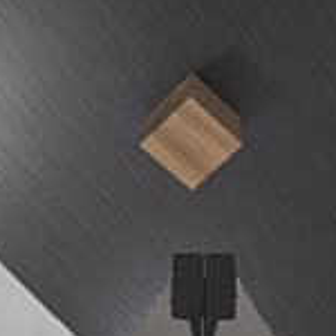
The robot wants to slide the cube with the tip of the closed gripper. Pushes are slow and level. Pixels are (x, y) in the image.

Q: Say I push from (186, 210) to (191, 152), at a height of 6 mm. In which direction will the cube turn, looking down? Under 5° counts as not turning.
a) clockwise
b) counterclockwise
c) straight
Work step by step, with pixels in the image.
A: In the image, it goes mostly up.
The center of mass is at (191, 130). Projected to the push's height, it's at (192, 121).
The push's line passes through the center of mass.
Pushing up, through the center of mass, slides it with almost no turn.
Answer: c
